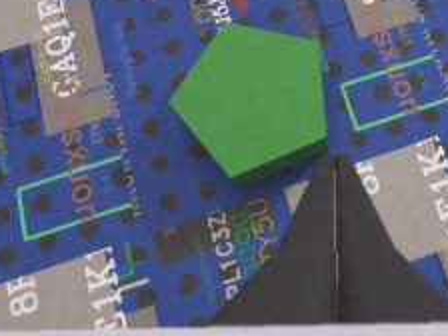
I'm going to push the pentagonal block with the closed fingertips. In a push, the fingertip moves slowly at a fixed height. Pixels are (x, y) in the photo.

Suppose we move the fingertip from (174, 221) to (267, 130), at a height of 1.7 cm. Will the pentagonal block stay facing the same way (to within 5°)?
No
